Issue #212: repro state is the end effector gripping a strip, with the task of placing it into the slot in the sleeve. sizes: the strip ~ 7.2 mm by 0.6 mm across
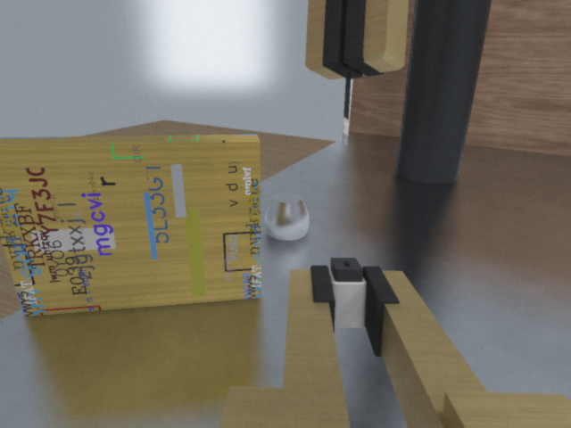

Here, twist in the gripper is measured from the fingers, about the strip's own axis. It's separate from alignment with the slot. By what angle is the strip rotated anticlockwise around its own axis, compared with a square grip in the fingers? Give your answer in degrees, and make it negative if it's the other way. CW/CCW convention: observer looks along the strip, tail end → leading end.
15.2
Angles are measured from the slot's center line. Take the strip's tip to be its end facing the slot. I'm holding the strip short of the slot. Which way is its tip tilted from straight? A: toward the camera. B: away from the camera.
A
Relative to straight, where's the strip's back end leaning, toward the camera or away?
It's leaning away from the camera.
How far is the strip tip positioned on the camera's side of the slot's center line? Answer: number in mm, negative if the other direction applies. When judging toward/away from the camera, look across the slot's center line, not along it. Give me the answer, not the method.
-2
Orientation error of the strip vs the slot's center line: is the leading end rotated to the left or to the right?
Left
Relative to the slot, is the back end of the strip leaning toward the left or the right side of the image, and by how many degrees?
Toward the right side, 1.7 degrees
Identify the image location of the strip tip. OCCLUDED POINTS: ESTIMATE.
(344, 144)
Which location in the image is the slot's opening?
(346, 263)
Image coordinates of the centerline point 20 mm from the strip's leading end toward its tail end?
(347, 93)
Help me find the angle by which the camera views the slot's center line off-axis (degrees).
73.5°
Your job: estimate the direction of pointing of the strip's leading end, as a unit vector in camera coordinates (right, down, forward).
[-0.05, 1.00, 0.08]
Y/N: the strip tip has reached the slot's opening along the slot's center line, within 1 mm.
No
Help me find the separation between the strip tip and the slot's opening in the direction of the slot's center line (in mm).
49 mm
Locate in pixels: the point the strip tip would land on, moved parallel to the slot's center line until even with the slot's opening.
(341, 261)
